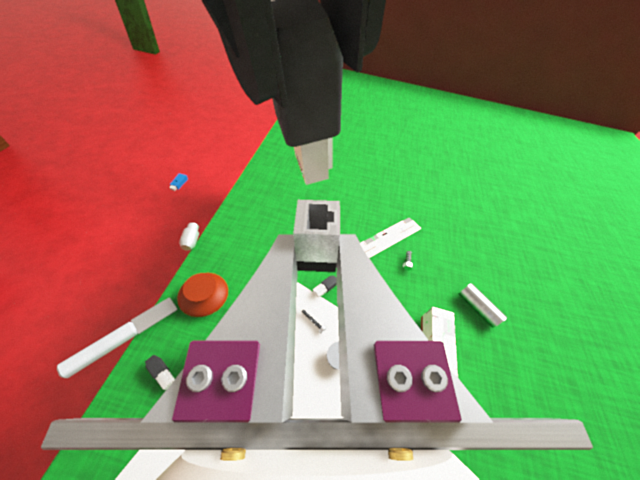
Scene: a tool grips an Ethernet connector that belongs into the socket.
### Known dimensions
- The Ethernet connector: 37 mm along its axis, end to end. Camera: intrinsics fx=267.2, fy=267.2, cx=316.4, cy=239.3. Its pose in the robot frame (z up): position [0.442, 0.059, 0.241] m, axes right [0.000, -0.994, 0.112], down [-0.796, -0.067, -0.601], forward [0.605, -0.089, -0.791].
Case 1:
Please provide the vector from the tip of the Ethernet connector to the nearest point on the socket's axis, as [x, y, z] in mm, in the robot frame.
[-2.0, -1.9, 0.2]
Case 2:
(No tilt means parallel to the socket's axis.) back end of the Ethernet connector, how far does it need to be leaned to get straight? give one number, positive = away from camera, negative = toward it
+11°
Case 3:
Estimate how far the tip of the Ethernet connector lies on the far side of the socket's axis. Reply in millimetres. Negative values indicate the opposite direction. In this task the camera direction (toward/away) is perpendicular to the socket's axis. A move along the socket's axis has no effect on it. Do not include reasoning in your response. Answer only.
2
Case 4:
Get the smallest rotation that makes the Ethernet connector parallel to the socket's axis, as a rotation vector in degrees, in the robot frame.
[3, 11, -1]
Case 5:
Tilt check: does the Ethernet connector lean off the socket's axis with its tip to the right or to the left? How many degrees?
right, 3 degrees
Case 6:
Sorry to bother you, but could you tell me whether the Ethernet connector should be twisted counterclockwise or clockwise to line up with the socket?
Clockwise
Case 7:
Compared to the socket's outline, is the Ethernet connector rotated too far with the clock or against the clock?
against
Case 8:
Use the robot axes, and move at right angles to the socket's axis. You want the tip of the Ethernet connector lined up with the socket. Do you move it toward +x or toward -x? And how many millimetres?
-x, 2 mm
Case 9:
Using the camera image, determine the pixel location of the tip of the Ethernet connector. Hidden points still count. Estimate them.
(311, 167)
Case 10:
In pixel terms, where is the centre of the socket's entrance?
(317, 216)
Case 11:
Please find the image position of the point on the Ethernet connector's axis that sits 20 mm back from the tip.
(305, 104)
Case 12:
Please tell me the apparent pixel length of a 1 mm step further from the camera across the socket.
2.2
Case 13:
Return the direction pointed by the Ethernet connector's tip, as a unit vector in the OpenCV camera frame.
[0.05, 0.46, 0.89]
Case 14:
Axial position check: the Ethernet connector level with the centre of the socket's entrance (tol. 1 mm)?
no
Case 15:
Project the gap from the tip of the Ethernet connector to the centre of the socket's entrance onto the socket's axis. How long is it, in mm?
18 mm
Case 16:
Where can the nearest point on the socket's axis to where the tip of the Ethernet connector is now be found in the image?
(318, 171)
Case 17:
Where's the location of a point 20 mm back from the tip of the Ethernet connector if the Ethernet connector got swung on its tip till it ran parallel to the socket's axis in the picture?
(310, 94)
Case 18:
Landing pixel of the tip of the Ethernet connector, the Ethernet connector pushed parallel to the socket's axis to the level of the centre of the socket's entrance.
(312, 212)
